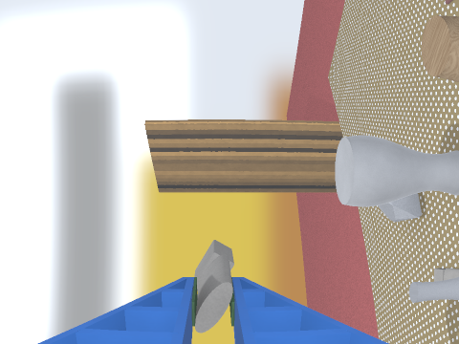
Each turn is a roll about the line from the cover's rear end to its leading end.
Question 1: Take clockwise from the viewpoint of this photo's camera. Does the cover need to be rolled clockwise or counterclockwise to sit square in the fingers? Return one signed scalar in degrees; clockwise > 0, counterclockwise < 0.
-30.2
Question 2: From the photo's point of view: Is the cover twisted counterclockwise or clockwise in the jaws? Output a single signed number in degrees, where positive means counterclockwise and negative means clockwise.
-30.2
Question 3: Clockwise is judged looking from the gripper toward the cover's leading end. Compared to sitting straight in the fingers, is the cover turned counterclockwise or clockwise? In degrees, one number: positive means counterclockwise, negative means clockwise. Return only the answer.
-30.2
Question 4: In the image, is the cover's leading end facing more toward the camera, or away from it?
away
